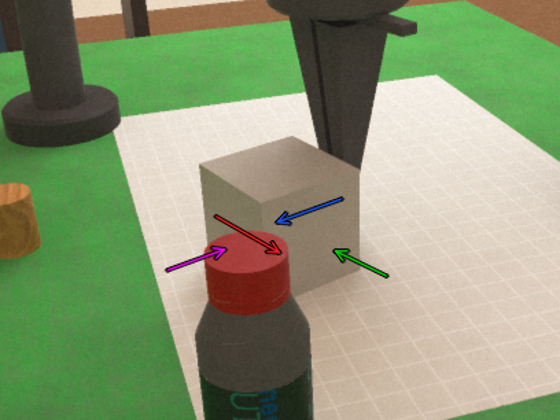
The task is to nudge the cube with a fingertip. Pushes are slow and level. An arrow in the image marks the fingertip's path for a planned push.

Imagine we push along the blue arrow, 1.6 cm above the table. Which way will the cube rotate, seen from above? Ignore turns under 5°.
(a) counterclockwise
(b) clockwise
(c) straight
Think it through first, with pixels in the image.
The push goes from (341, 198) to (277, 222).
In the image, it goes mostly left.
The center of mass is at (280, 217). Projected to the push's height, it's at (282, 241).
The push's line passes above the center of mass.
Pushing left, above the center of mass, turns it counterclockwise.
Answer: a
